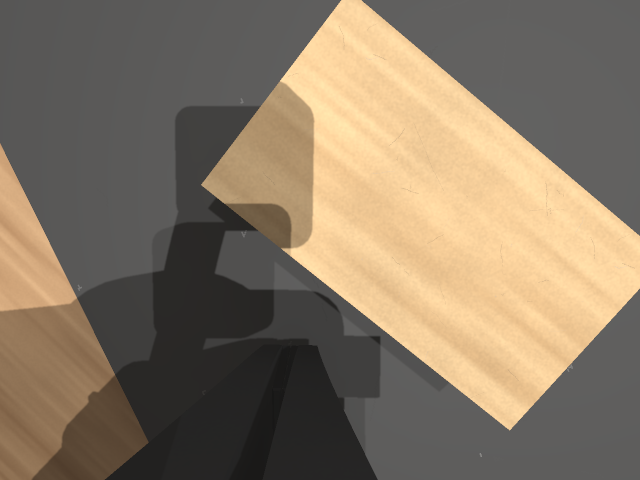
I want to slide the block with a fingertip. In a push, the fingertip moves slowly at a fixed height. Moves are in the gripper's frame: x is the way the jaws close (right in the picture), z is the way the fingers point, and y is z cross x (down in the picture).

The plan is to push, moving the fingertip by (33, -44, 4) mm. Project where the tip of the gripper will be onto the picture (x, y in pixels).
(405, 222)

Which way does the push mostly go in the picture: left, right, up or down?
up

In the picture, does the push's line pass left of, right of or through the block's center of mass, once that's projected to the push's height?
Through it

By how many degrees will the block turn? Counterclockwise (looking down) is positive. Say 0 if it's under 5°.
0

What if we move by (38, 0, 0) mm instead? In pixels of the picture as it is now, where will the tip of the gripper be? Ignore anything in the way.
(415, 367)

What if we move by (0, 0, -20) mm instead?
(282, 410)

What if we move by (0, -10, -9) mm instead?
(287, 352)

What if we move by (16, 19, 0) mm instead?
(341, 421)

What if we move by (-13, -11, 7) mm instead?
(250, 320)

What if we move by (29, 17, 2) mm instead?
(382, 412)

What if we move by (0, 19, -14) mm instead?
(286, 458)
